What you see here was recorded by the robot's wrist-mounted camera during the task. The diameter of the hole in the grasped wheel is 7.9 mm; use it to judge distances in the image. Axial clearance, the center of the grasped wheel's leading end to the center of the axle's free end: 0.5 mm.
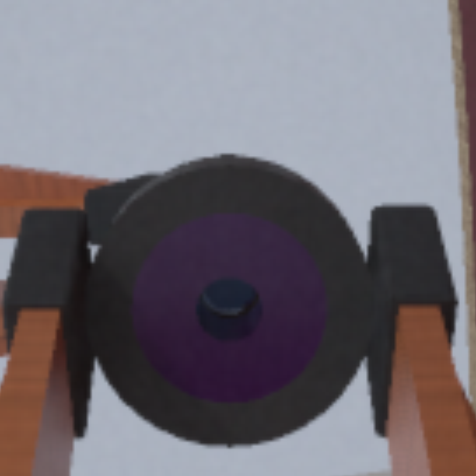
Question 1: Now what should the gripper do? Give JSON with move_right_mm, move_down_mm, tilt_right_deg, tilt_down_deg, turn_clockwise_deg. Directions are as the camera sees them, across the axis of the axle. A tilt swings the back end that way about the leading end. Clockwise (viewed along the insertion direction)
{"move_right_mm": -0.1, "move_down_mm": -0.1, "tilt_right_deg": 0, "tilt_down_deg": 0, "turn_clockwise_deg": 0}
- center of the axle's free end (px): (228, 287)
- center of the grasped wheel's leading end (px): (229, 289)
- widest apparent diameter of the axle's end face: 48 px
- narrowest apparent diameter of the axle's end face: 47 px
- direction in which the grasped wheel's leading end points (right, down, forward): [0.03, -0.16, 0.99]
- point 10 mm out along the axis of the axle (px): (228, 304)
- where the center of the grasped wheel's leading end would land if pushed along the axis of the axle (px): (229, 288)
